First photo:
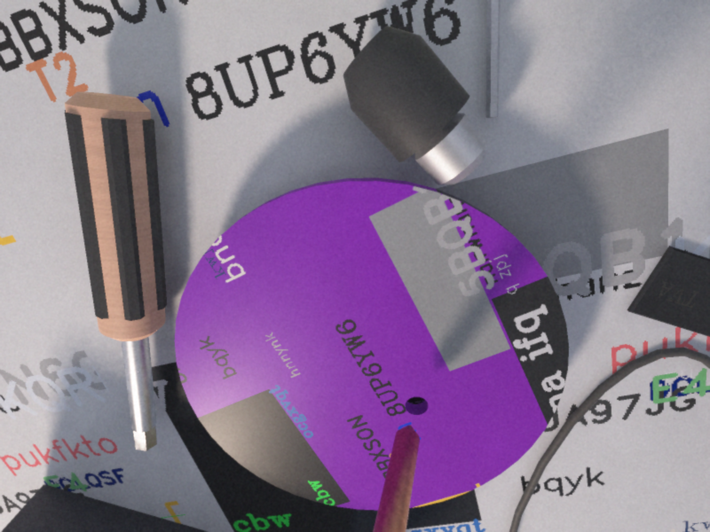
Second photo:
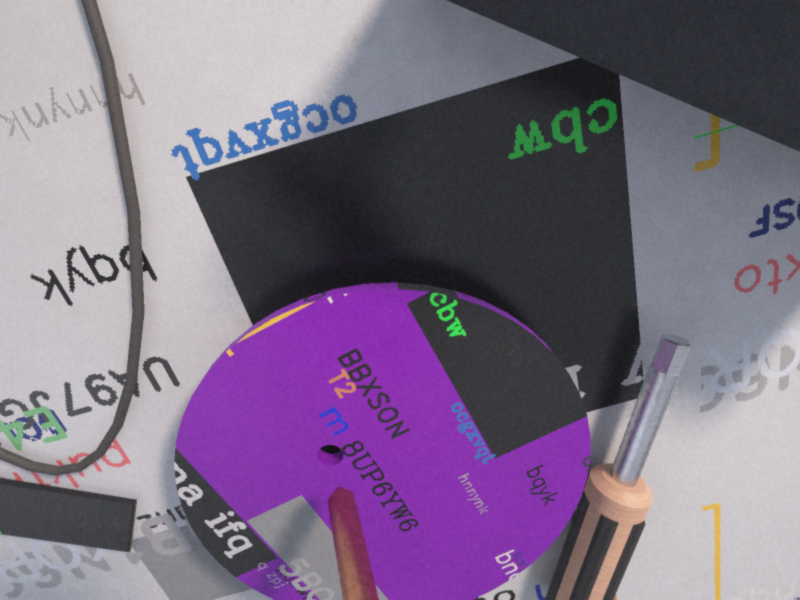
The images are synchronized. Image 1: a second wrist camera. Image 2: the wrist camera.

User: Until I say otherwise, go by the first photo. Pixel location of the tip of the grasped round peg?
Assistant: (409, 426)

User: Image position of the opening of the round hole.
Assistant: (416, 405)

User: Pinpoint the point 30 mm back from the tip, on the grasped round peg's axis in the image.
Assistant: (391, 522)

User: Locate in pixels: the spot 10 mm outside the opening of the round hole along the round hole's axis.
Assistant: (419, 429)

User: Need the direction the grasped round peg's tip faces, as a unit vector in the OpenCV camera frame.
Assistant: [0.27, -0.38, 0.89]

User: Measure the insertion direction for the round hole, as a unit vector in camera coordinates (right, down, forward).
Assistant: [0.07, -0.38, 0.92]

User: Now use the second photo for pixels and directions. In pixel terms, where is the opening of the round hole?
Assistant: (330, 455)

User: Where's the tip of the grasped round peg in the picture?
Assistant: (338, 488)

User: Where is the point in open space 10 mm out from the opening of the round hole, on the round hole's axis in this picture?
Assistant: (327, 481)

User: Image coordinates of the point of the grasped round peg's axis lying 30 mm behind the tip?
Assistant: (359, 592)

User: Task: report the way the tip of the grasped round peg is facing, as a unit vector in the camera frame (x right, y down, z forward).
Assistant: [-0.27, -0.33, 0.90]

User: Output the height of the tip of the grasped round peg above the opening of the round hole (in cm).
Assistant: 1.11 cm

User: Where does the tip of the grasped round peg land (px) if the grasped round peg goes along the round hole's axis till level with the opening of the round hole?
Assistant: (341, 459)

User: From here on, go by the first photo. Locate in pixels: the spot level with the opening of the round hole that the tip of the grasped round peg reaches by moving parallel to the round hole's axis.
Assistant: (407, 401)

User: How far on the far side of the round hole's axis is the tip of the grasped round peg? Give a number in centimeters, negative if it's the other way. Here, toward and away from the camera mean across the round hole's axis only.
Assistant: -0.22

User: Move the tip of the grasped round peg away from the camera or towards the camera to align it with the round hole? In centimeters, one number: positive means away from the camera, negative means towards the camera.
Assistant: 0.22

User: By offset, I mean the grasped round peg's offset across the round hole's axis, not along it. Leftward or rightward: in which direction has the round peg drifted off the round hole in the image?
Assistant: Leftward

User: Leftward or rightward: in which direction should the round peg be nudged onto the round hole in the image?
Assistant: Rightward

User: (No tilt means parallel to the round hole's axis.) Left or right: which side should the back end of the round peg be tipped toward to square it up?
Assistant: Right

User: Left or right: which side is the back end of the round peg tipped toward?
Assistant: Left

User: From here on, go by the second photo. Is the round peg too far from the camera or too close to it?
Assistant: Too far from the camera, by 1.4 mm.

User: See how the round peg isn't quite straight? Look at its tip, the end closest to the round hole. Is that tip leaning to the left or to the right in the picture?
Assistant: Left

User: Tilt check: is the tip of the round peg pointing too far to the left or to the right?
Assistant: left
